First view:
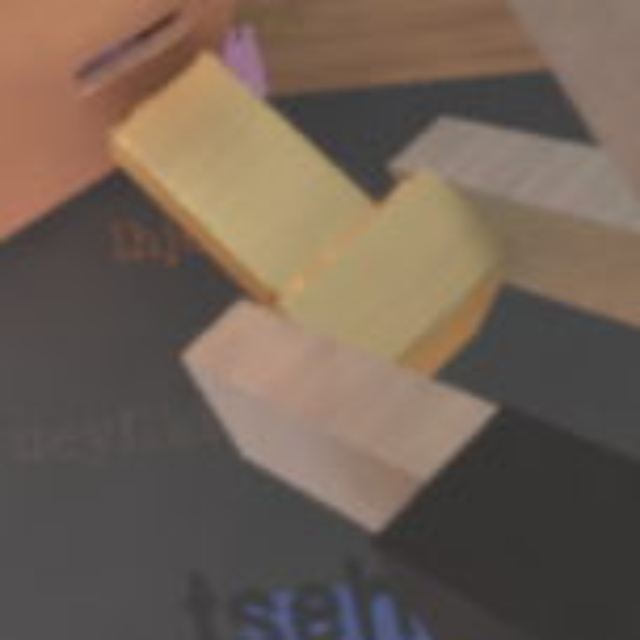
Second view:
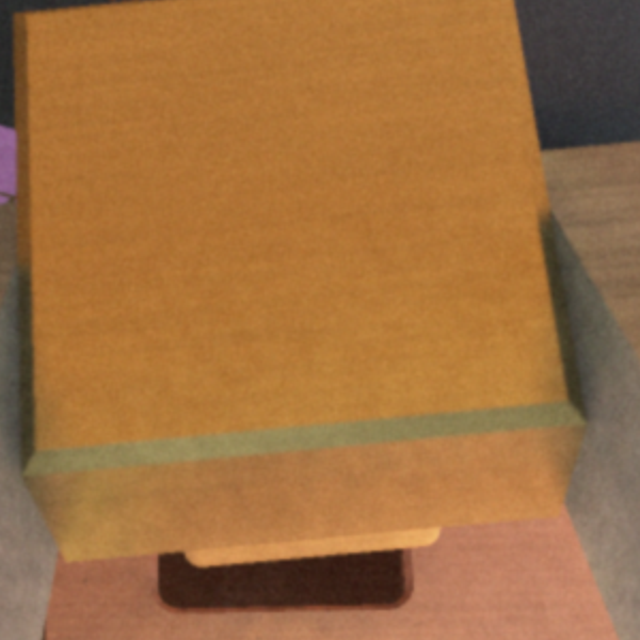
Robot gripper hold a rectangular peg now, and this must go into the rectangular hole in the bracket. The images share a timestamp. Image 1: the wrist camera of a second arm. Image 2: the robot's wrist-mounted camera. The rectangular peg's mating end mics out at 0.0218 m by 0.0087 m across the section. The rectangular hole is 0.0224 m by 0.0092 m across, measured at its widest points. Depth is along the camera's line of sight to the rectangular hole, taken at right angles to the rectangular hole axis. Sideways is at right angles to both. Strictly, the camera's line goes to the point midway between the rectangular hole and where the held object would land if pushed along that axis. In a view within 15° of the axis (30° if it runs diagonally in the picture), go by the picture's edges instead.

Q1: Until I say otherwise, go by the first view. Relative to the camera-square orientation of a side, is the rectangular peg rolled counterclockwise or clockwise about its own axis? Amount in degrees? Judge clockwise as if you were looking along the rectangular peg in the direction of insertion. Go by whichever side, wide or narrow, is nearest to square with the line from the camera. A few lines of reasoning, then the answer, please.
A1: Across its tip, its midline runs from (111, 136) to (200, 61)
Square to the camera, that would run from (114, 143) to (199, 53)
So it's rolled about 20° clockwise
=> clockwise, 20°
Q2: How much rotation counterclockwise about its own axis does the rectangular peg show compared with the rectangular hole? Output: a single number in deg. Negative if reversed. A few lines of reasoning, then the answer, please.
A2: Across its tip, its midline runs from (111, 136) to (200, 61)
Matched to the rectangular hole, that would run from (111, 135) to (200, 62)
So it's rolled about 2° counterclockwise
=> 2
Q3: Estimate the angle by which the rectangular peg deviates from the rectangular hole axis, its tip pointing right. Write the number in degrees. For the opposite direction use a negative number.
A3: -7
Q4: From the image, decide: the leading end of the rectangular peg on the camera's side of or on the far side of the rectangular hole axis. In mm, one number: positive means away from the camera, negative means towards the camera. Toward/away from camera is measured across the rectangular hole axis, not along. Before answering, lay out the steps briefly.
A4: The first view: tip at (156, 98), rectangular hole at (133, 50)
The second view: tip at (309, 512), rectangular hole at (281, 555)
Let g be the gap along the axis, d the offset away from the first view's camera, and s the offset to the right in the first view
s ≈ -2.0 mm
In the first view it looks 8.0 mm out along the axis: 0.93 g + 0.36 d = 8.0
In the second view it looks 4.1 mm out along the axis: 0.33 g + 0.76 d - 0.56 s = 4.1
Solving: g = 8.5 mm, d = 0.2 mm
=> 0.2
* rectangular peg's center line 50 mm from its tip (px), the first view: (402, 334)
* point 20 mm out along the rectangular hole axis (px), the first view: (211, 146)
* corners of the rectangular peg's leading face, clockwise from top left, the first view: (111, 127), (201, 52), (199, 70), (111, 145)
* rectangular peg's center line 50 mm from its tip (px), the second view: (282, 235)
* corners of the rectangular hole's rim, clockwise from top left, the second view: (156, 508), (400, 505), (408, 602), (158, 606)
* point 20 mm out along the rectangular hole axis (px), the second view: (301, 473)
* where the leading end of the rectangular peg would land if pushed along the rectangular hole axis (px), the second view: (300, 544)
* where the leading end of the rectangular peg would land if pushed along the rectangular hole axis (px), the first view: (124, 58)
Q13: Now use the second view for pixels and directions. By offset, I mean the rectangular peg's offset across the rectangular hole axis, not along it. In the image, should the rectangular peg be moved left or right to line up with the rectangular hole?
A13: Left
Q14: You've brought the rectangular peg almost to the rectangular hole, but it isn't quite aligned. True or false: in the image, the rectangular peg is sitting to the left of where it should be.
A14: False
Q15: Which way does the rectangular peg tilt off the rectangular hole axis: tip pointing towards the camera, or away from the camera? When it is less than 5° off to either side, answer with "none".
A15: none
